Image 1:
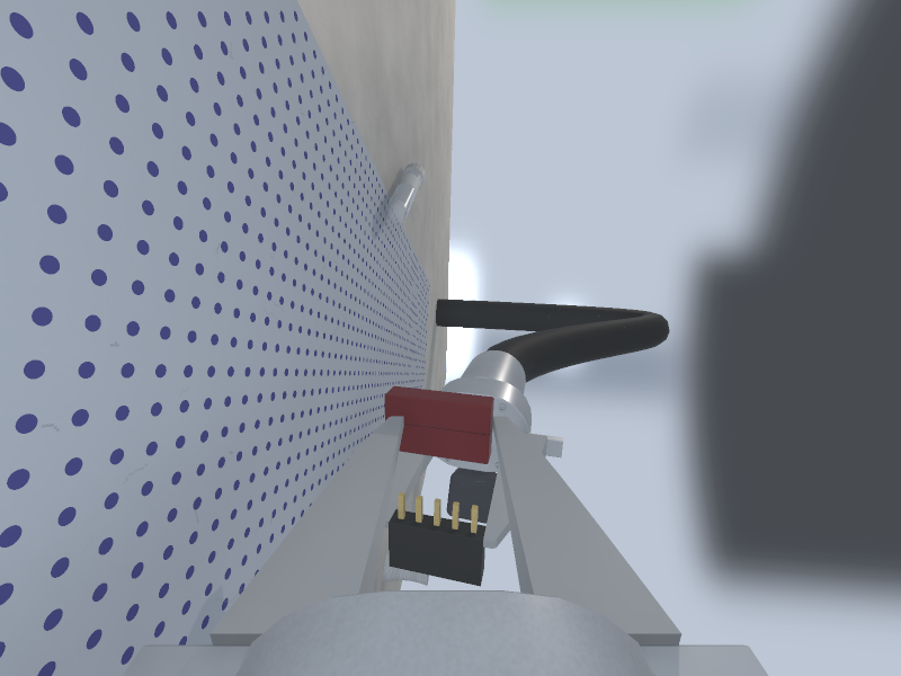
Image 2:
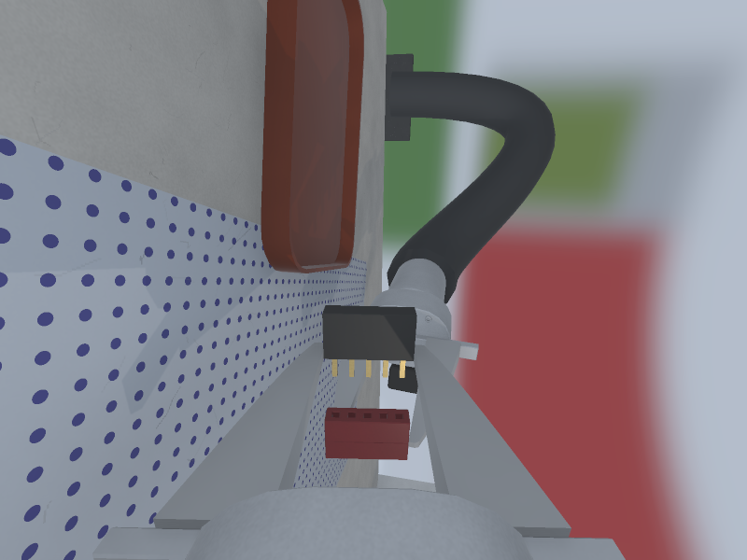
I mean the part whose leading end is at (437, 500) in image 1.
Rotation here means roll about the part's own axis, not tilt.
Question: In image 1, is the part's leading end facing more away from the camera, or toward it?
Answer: Toward
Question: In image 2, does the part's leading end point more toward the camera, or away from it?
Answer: Away
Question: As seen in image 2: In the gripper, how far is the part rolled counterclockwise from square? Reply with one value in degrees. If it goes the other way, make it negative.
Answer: 0
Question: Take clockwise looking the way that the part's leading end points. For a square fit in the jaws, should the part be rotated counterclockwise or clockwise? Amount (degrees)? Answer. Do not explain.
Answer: 0°
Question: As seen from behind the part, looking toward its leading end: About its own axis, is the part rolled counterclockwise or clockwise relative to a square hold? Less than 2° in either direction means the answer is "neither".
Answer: neither
